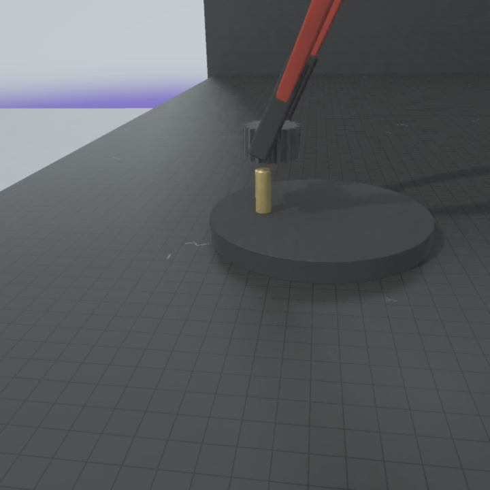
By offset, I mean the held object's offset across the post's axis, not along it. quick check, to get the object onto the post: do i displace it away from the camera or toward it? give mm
toward the camera, 6.1 mm
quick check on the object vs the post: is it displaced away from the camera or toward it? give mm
away from the camera, 6.1 mm
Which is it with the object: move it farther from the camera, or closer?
Move it closer to the camera, 6.1 mm.
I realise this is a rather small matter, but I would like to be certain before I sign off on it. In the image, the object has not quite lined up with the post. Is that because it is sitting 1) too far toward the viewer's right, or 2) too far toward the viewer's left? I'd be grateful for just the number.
1
